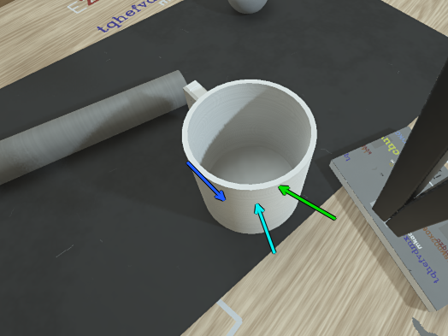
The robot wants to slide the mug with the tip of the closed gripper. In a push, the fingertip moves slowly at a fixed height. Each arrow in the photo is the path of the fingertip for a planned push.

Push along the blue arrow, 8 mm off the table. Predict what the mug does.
It slides, and turns counterclockwise by about 40° (seen from above).
